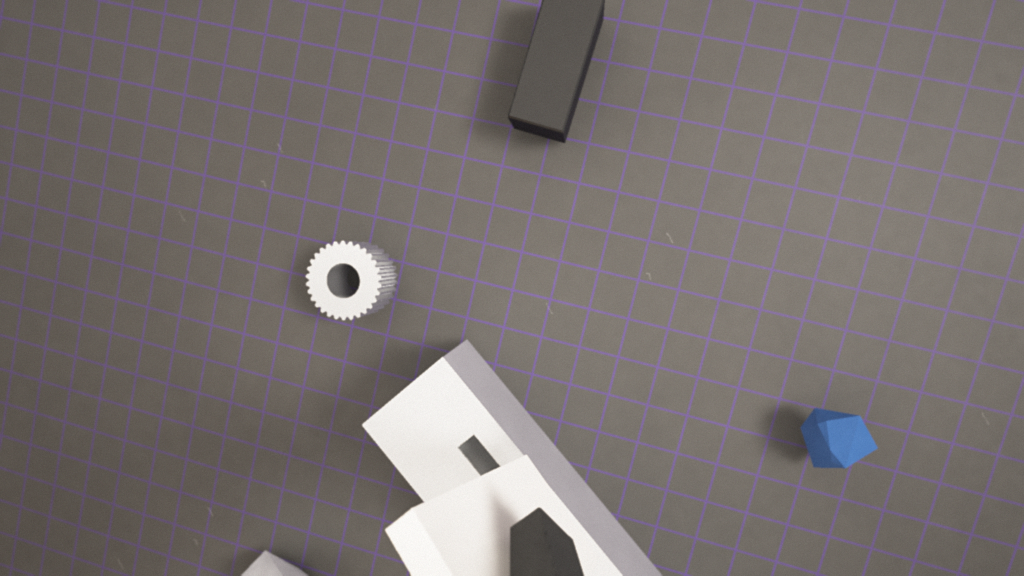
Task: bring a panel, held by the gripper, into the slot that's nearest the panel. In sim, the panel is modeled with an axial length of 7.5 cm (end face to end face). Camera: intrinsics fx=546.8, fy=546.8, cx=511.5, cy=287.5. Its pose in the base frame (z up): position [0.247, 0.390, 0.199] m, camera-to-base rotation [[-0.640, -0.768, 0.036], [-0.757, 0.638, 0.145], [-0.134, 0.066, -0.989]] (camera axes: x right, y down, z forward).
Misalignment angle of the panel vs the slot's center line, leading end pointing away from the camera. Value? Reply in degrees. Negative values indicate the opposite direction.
11.7
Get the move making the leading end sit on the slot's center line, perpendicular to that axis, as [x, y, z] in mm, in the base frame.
[11.6, 13.0, 0.0]
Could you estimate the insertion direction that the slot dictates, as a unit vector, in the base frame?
[0.00, 0.00, -1.00]
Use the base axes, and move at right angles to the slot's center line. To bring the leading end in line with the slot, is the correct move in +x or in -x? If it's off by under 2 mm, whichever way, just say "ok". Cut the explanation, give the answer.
+x
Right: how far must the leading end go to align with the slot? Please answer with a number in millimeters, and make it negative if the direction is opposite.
-17
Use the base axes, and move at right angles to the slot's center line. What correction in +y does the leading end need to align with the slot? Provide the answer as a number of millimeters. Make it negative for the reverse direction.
13
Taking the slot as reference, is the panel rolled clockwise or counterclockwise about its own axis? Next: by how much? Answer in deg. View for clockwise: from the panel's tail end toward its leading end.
0.0°
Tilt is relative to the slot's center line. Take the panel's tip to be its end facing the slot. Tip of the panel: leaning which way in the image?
Right
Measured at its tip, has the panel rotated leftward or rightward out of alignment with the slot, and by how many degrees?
Rightward, 11.0°
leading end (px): (553, 510)
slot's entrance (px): (500, 483)
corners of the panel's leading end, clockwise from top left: (511, 466), (526, 454), (598, 556), (581, 569)
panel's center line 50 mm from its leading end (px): (503, 564)
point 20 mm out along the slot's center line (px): (489, 513)
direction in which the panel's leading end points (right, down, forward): [0.27, 0.18, 0.95]
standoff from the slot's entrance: 15 mm
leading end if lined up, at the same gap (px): (492, 504)
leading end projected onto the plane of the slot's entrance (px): (556, 487)
